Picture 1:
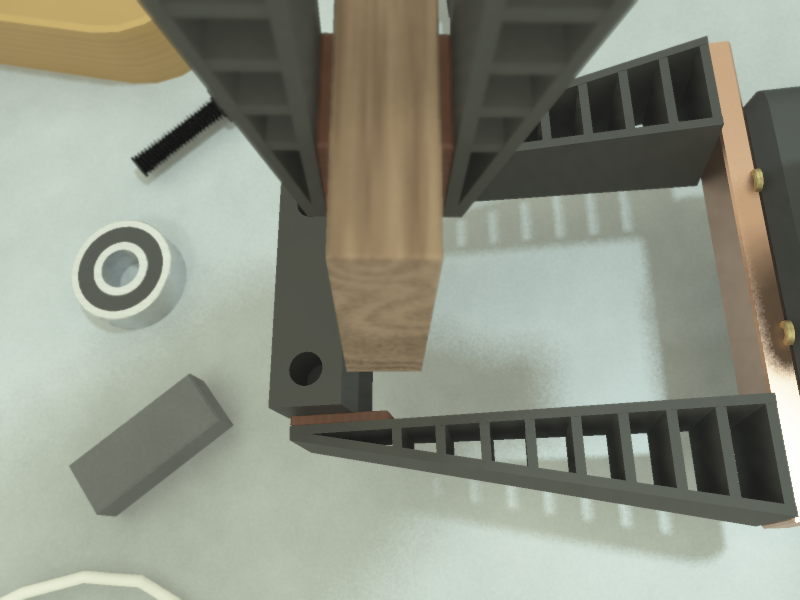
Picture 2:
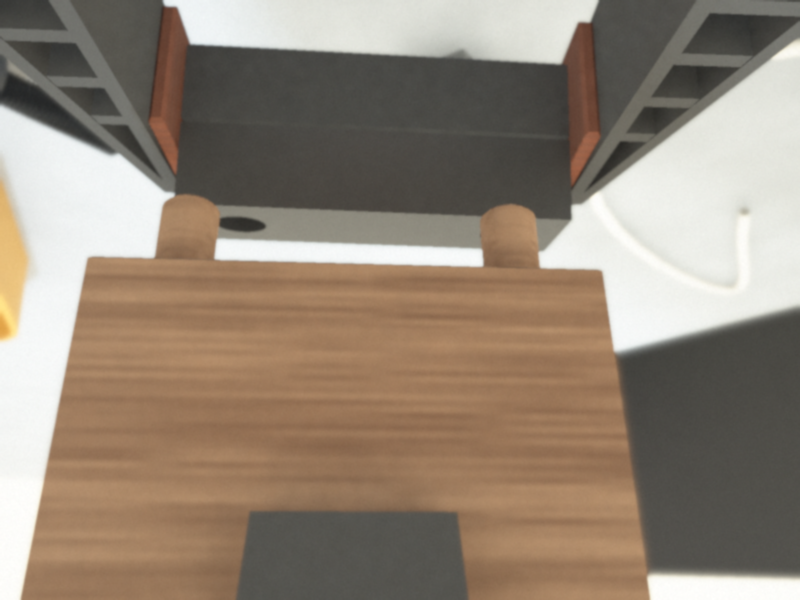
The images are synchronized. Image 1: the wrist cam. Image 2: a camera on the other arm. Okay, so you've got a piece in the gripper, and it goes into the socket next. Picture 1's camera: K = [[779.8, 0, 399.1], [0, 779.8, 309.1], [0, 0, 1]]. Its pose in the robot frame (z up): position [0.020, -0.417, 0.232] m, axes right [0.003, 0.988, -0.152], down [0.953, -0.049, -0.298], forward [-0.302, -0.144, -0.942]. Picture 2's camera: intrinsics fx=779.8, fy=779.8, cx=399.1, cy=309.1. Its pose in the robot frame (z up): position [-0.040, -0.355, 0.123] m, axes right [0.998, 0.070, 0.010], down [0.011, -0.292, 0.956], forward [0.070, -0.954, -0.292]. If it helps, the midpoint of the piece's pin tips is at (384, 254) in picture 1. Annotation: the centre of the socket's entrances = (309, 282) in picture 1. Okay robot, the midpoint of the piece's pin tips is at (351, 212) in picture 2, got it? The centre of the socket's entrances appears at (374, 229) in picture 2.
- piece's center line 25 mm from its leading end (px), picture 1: (385, 200)
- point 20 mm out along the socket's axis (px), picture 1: (273, 246)
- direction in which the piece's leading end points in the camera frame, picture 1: [-0.02, 0.31, 0.95]
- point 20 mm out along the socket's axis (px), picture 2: (370, 366)
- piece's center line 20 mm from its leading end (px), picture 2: (348, 363)
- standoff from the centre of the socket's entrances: 0.36 cm
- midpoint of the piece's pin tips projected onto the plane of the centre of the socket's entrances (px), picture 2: (352, 184)
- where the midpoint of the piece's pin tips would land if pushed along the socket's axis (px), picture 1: (389, 260)
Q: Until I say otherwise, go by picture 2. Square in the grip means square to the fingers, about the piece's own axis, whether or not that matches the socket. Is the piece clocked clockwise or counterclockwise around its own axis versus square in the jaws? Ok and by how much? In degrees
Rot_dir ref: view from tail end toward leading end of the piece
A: 0.0°
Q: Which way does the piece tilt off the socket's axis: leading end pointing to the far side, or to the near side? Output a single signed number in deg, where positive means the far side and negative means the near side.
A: +14.9
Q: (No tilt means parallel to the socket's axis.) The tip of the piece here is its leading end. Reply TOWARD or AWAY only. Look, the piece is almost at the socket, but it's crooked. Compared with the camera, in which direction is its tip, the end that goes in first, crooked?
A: AWAY
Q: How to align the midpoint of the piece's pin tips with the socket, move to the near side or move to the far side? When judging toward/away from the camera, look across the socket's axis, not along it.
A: far side
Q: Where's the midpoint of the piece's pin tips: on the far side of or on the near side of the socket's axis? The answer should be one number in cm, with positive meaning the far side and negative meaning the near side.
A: -1.78
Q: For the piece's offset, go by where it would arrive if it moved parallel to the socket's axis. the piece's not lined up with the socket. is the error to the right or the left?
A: to the left
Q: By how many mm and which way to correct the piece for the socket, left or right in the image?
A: 3.1 mm right
